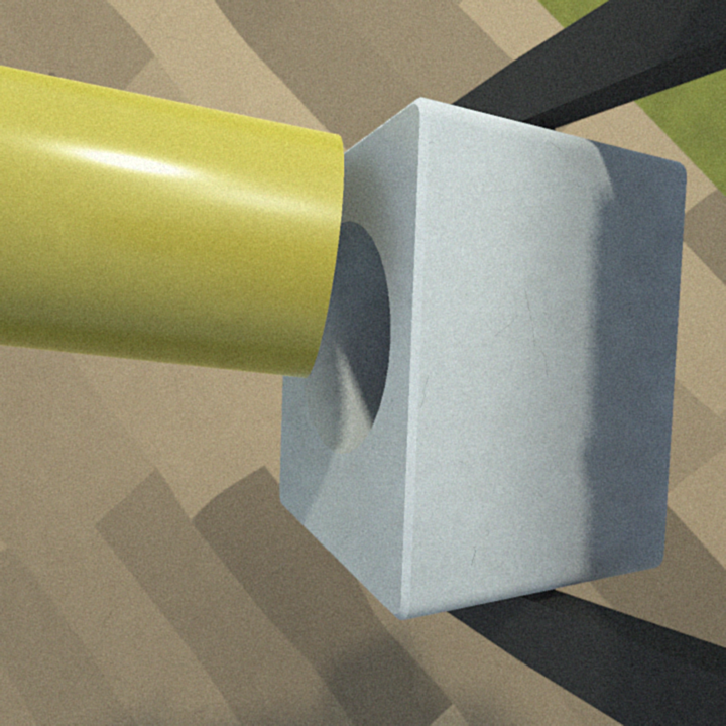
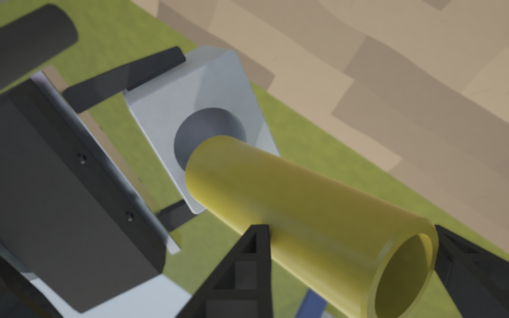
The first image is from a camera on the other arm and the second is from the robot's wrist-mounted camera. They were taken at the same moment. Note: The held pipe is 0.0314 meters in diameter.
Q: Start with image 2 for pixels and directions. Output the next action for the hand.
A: Tilt the held pipe's tail end 13.6° left, pivoting on its tip. Move the held pipe 1 mm left and 11 mm up in the image. Then slide it straight in.
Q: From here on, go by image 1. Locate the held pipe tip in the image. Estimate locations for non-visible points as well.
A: (318, 260)
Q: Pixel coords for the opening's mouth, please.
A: (337, 338)
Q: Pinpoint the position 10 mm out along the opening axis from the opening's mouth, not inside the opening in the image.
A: (268, 335)
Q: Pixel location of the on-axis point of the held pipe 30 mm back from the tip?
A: (73, 222)
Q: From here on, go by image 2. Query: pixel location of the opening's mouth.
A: (211, 144)
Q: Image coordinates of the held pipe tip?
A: (218, 170)
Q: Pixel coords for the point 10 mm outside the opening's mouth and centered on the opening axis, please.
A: (218, 151)
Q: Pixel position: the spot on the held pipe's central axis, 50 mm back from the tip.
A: (297, 216)
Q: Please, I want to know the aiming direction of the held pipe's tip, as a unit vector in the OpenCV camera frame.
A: [-0.59, -0.27, 0.76]
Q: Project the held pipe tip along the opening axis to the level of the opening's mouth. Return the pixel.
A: (215, 167)
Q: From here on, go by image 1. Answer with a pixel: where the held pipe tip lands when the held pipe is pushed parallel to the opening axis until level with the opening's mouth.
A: (348, 263)
